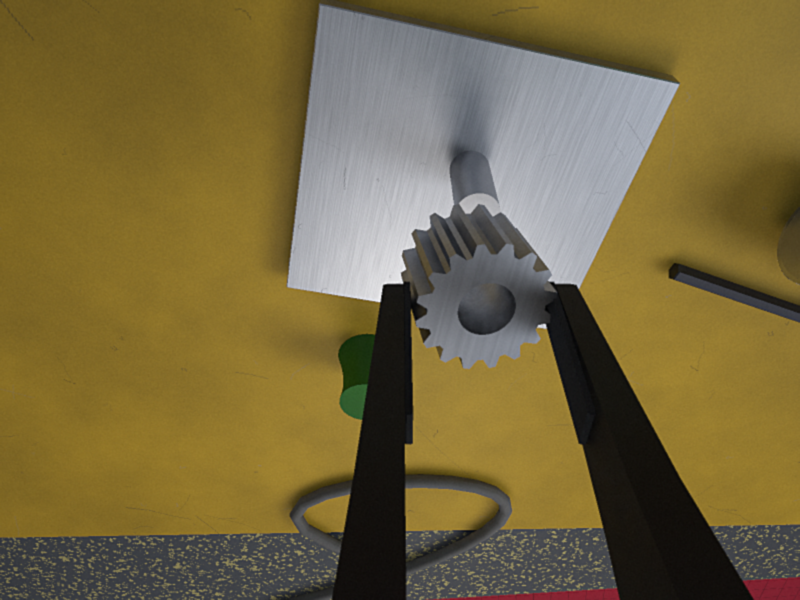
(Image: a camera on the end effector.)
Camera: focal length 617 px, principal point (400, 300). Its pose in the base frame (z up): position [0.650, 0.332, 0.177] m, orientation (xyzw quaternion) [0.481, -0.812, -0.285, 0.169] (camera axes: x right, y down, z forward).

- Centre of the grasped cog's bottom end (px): (462, 263)
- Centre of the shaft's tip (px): (477, 213)
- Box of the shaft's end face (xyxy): [455, 193, 500, 232]
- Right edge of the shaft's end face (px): (500, 209)
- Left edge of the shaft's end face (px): (455, 217)
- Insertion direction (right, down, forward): [0.00, -0.63, 0.78]
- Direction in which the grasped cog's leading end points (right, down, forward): [-0.14, -0.49, 0.86]
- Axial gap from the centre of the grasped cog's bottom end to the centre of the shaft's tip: 24.3 mm
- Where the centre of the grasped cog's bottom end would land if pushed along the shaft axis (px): (455, 210)
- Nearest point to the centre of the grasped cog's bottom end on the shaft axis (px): (487, 266)
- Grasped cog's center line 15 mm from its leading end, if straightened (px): (468, 302)
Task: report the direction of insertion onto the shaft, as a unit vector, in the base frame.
[0.00, 0.00, -1.00]
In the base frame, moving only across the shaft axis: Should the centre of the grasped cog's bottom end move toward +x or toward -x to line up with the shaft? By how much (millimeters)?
3.6 mm -x
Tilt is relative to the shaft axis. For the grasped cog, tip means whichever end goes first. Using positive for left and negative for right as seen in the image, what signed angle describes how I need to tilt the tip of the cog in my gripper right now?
-10°
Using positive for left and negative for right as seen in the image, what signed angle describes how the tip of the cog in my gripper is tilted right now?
10°
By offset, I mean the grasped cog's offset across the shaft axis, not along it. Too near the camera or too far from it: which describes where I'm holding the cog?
Too near the camera.
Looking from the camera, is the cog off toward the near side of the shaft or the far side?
Near side
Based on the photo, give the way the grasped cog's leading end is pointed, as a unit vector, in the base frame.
[-0.07, 0.20, -0.98]
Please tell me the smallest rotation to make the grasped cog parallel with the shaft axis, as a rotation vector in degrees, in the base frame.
[-11, -4, 0]
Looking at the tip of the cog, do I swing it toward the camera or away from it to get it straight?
Toward
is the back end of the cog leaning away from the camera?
no
